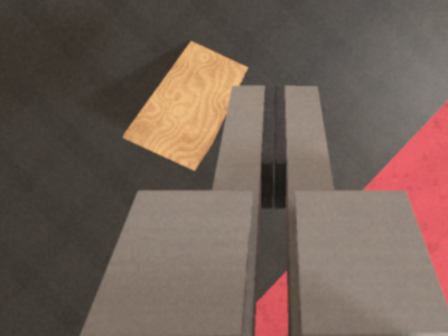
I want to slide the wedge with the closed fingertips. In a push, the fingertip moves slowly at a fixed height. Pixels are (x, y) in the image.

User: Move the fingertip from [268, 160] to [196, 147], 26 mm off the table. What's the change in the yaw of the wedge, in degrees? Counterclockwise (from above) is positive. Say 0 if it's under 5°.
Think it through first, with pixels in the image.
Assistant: In the image, it goes mostly left.
The center of mass is at [190, 108]. Projected to the push's height, it's at [185, 111].
The push's line passes below the center of mass.
Pushing left, below the center of mass, turns it clockwise.
Answer: -29
